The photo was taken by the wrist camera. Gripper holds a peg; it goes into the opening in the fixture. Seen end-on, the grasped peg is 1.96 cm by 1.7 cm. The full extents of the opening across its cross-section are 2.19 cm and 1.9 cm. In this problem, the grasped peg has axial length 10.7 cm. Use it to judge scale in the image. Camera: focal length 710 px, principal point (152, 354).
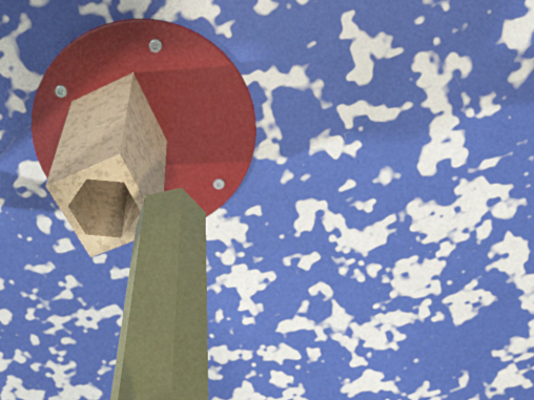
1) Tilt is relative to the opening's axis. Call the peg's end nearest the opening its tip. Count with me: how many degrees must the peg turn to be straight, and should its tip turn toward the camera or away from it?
3.8 degrees, toward the camera.

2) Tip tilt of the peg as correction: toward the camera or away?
As correction, the tip should be tilted 3.8° toward the camera.

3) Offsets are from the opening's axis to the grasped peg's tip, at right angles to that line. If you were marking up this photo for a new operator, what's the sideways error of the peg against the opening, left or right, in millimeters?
Right, 19.0 mm

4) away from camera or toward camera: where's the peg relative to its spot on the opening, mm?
toward camera, 9.1 mm

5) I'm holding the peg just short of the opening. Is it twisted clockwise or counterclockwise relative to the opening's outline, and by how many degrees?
Counterclockwise, 18.4 degrees.
